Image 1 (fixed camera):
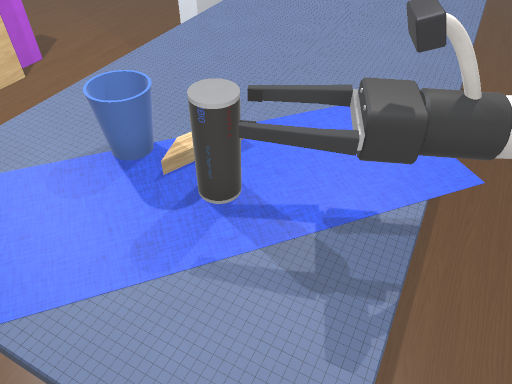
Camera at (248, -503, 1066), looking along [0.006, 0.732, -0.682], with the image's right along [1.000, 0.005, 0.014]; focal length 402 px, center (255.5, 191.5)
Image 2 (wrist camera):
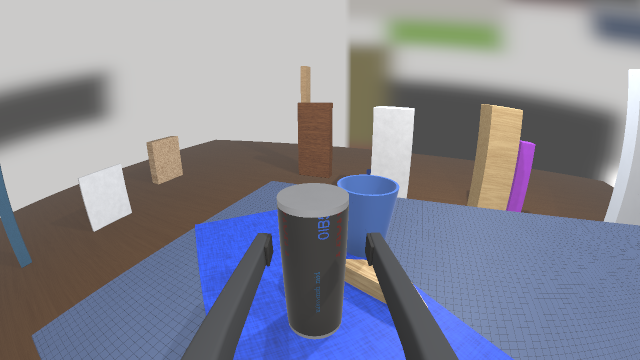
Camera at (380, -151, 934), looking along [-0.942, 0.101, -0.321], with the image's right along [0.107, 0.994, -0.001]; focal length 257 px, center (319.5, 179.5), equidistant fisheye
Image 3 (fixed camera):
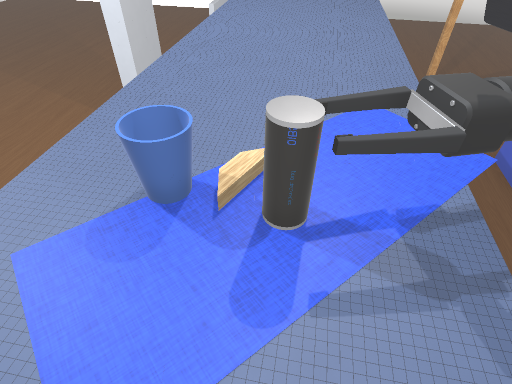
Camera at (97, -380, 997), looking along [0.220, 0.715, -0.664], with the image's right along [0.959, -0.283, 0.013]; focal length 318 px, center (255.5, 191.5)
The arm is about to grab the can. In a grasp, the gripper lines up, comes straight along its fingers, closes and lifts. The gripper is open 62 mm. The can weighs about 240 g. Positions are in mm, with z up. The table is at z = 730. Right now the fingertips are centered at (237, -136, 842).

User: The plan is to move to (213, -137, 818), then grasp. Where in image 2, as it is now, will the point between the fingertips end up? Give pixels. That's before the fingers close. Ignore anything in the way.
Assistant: (314, 251)

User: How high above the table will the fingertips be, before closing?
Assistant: 88 mm

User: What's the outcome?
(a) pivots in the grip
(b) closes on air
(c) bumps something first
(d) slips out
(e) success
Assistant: e

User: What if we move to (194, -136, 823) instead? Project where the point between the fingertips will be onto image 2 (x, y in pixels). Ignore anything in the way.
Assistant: (313, 234)

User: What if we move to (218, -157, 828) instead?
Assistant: (289, 245)
